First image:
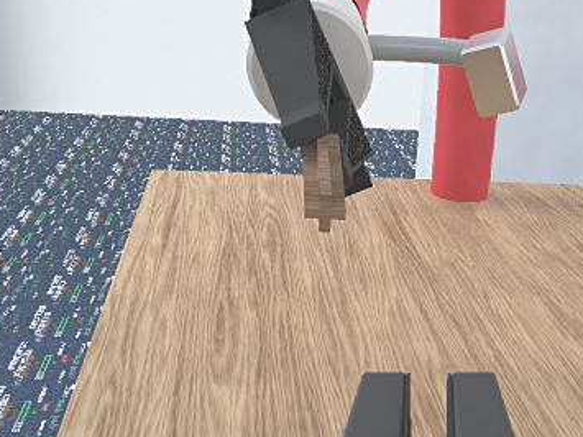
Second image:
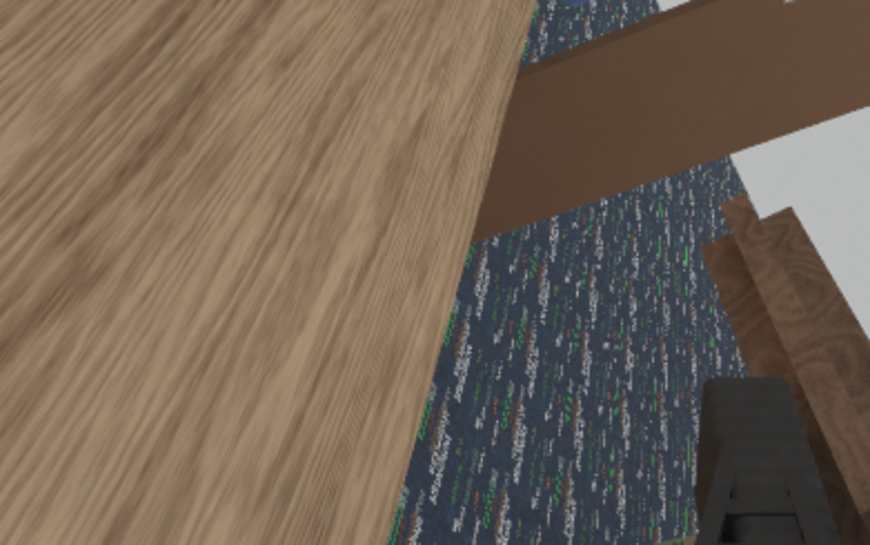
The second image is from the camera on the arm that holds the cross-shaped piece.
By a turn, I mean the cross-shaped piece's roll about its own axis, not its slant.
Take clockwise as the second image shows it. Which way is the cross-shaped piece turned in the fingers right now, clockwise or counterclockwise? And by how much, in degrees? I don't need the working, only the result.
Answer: Counterclockwise, 26°

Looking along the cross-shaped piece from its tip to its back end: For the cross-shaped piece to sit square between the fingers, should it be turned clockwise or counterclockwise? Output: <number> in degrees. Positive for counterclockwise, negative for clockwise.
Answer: 26

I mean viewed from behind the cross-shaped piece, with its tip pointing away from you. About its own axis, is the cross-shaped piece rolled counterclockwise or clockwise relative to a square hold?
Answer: Counterclockwise
